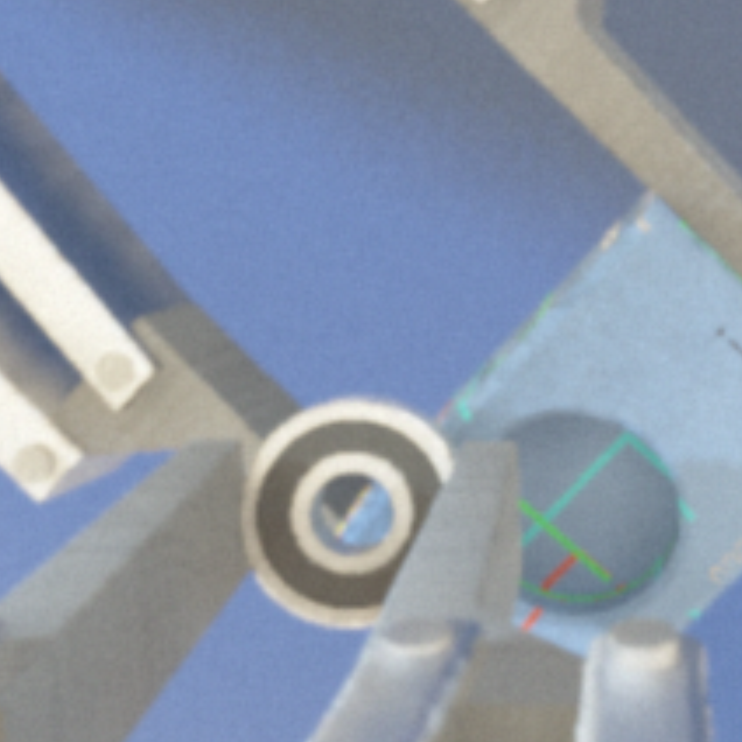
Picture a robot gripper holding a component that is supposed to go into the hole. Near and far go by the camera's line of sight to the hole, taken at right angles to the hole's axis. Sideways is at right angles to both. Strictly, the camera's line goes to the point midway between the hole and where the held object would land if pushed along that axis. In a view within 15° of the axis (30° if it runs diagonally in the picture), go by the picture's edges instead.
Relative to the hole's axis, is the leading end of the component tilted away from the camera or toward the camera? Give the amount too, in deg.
14.5 degrees away
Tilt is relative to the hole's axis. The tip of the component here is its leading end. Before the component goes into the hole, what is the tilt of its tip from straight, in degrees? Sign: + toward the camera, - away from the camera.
-14.5°
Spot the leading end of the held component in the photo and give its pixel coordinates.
(363, 503)
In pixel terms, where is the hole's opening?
(572, 519)
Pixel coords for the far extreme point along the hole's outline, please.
(532, 611)
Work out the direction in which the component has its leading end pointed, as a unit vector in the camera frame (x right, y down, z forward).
[-0.05, 0.04, 1.00]
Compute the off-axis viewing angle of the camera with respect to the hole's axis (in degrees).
23.6
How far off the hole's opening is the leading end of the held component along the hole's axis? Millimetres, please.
5 mm
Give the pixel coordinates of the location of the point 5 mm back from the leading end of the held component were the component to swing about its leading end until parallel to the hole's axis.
(350, 523)
